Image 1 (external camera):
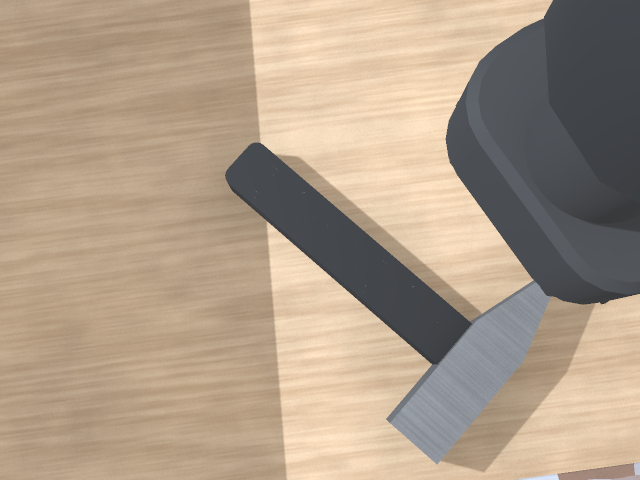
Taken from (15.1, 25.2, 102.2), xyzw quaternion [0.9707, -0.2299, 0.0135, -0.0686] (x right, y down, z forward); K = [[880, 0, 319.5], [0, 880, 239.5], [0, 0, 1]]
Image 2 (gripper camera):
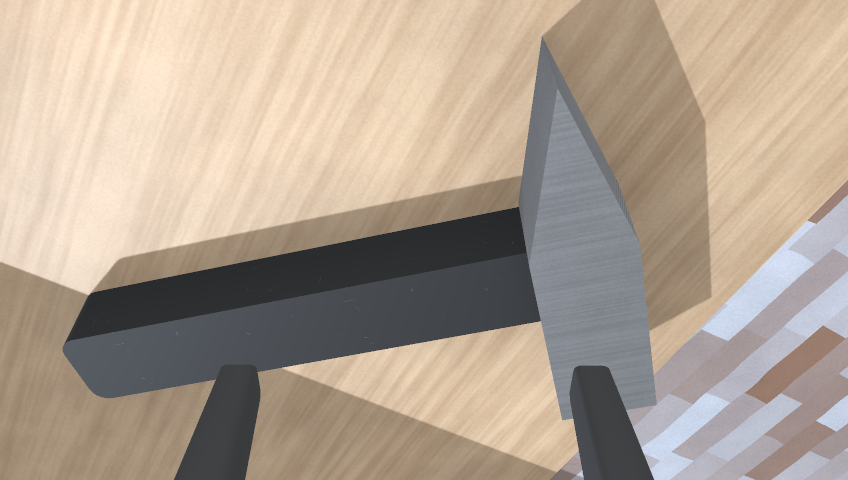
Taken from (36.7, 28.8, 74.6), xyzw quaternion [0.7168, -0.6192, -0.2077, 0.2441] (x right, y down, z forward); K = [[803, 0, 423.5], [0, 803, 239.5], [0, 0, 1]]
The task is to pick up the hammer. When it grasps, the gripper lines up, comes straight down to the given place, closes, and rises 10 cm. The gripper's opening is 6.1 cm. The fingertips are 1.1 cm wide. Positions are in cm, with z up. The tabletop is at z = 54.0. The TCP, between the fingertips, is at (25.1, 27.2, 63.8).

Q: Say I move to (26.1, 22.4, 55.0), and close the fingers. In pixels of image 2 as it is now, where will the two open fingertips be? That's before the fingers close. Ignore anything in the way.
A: (480, 138) and (697, 140)

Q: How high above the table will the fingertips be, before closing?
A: 1.0 cm

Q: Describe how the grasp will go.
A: It swings in the fingers, since they grip too far from its center of mass.
